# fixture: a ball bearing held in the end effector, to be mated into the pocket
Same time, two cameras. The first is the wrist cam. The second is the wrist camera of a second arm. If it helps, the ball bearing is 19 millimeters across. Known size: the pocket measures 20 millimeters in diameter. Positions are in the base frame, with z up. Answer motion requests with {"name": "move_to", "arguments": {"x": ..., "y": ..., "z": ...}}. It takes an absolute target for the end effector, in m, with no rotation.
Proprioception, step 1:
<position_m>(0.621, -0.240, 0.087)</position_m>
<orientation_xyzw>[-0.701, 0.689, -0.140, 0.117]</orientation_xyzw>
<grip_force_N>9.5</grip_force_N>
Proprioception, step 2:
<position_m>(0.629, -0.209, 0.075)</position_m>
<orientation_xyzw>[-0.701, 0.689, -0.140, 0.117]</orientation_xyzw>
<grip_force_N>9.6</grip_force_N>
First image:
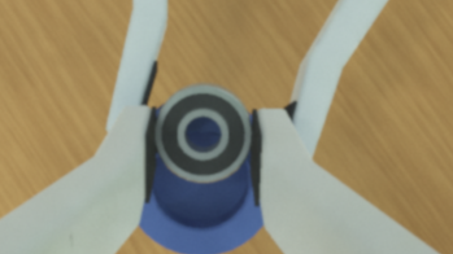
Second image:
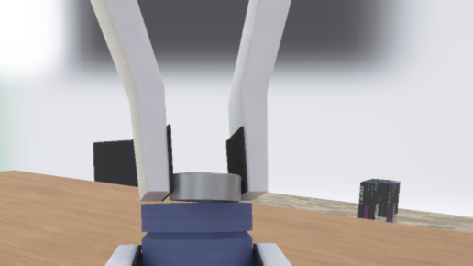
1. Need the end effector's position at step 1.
(0.621, -0.240, 0.087)
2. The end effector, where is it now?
(0.629, -0.209, 0.075)
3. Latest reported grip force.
9.6 N
